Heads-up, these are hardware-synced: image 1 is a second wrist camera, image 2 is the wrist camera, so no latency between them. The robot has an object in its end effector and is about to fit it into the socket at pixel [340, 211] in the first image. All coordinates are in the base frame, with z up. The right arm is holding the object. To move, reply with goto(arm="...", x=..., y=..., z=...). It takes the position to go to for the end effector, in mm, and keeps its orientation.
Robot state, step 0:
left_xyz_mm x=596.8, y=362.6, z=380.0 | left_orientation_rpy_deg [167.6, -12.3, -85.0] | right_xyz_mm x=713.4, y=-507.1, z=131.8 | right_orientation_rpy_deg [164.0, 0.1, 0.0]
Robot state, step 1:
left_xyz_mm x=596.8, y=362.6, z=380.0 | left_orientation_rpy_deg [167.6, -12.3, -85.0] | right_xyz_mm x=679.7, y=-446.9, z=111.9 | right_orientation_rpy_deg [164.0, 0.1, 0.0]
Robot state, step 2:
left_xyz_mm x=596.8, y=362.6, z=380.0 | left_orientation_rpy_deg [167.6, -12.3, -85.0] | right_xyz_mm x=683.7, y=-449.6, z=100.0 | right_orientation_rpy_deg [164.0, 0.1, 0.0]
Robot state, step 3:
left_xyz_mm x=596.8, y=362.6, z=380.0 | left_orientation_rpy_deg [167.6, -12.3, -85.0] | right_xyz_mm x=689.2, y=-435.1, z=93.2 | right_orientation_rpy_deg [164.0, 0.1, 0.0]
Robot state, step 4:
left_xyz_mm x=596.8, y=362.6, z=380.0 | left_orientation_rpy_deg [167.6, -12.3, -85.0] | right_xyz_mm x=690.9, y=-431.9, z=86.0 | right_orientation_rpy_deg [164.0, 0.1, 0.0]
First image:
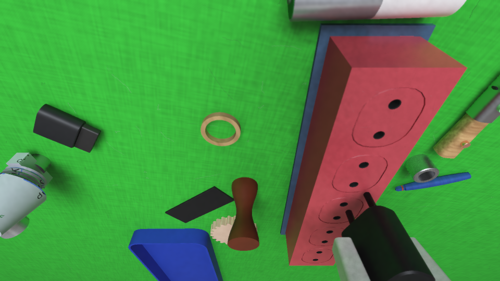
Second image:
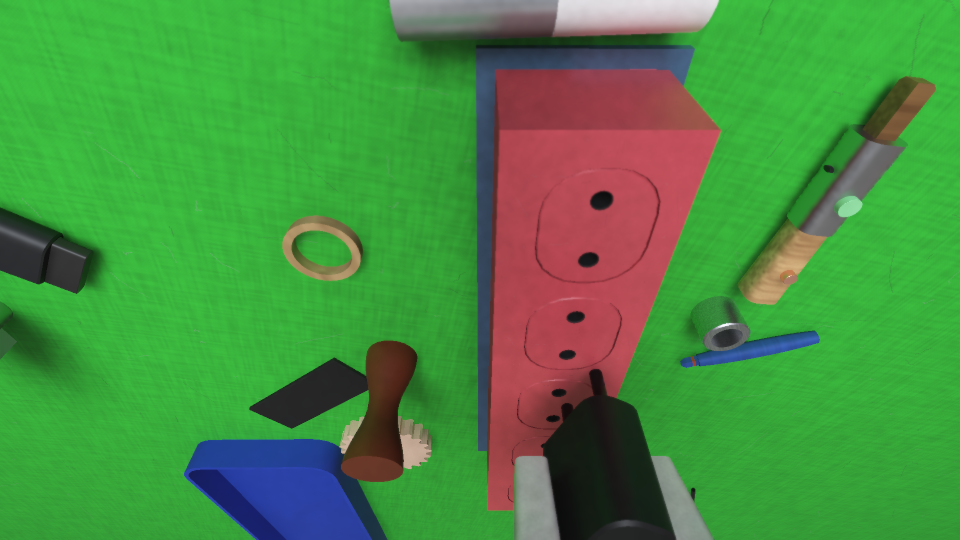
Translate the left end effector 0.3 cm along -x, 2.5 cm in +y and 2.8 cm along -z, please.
goto(arm="left", x=593.8, y=387.6, z=352.0)
